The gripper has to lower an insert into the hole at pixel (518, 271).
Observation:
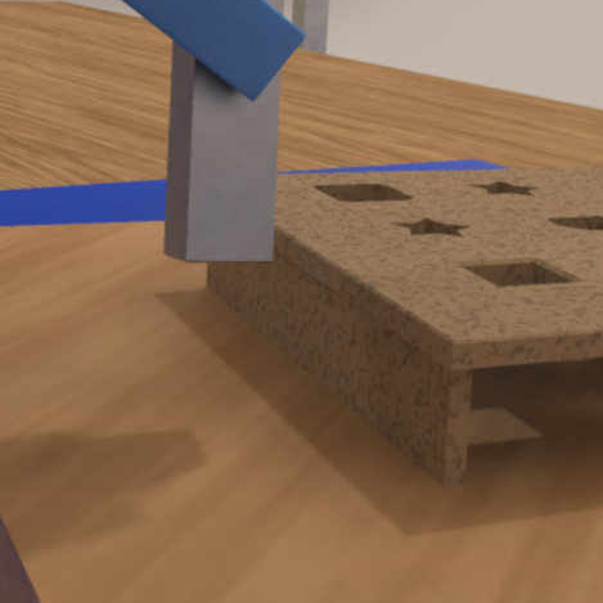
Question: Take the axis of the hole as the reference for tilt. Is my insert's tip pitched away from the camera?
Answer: No.
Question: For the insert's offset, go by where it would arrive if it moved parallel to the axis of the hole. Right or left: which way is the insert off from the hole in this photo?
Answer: It's off to the left.
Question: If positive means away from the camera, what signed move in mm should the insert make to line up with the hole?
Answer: +13.2 mm
